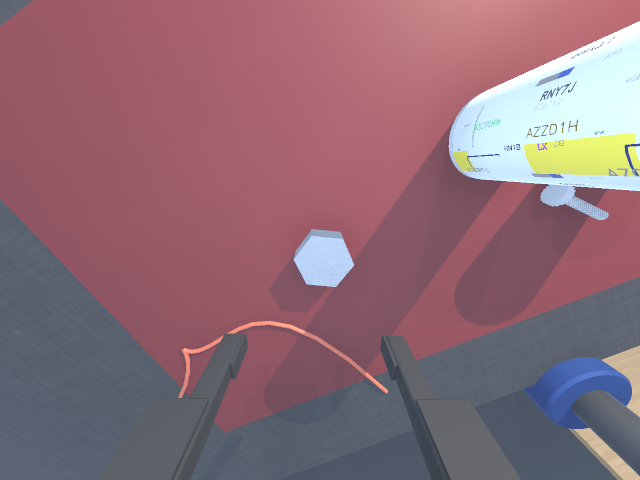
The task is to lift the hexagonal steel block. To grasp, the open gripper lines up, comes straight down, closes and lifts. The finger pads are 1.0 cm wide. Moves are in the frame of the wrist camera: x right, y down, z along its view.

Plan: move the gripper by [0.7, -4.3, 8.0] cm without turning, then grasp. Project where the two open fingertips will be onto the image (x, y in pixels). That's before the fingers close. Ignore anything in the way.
[284, 252] and [363, 253]

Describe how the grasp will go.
It's held firmly, and lifts cleanly.
